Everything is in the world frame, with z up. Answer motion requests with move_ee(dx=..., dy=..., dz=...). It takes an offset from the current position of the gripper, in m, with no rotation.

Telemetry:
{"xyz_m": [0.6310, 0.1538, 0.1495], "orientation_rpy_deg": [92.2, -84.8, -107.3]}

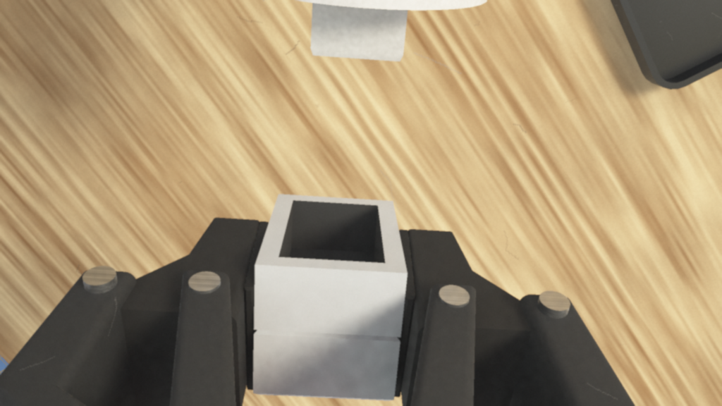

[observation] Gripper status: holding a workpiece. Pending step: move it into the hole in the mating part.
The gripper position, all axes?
[0.6310, 0.1538, 0.1495]
